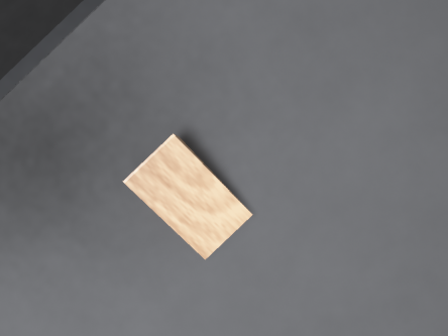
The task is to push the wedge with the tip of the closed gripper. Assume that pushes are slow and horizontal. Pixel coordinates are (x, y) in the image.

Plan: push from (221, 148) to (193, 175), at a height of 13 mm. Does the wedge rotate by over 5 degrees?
No
